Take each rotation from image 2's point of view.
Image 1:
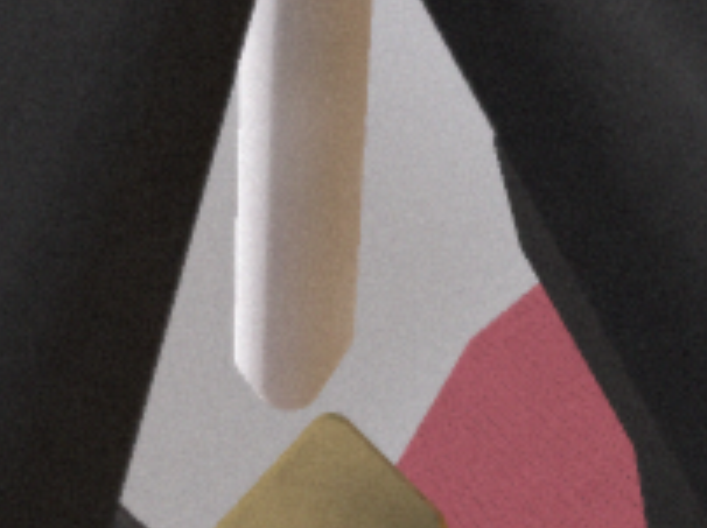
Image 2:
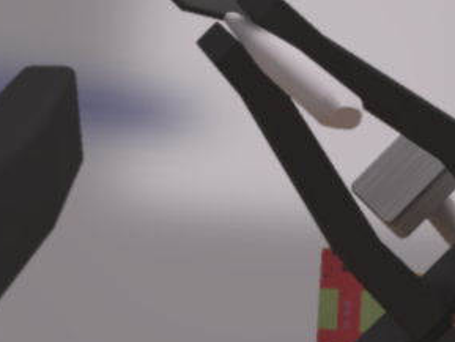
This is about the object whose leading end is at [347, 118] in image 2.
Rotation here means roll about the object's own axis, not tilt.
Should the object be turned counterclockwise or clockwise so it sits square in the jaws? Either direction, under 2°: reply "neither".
clockwise
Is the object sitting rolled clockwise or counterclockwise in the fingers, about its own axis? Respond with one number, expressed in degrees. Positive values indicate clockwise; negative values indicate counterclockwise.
-29
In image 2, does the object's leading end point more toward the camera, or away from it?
toward
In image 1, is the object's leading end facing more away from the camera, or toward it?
away
